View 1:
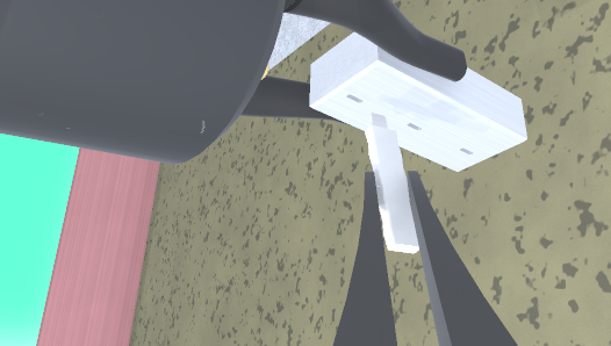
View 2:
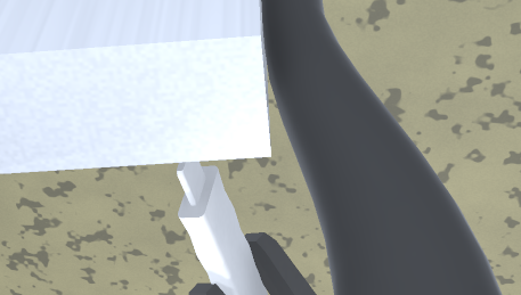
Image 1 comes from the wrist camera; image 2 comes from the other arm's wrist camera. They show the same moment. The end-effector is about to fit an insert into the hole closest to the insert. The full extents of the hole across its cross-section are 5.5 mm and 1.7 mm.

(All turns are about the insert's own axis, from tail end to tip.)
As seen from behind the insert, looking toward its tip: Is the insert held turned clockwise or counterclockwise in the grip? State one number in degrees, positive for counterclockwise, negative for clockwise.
-28
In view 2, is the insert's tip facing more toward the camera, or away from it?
Toward
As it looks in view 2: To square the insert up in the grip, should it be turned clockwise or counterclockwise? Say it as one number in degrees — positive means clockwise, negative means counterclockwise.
+28
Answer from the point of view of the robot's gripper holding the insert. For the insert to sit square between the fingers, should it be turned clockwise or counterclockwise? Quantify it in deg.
28° counterclockwise
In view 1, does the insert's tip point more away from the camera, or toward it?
Away
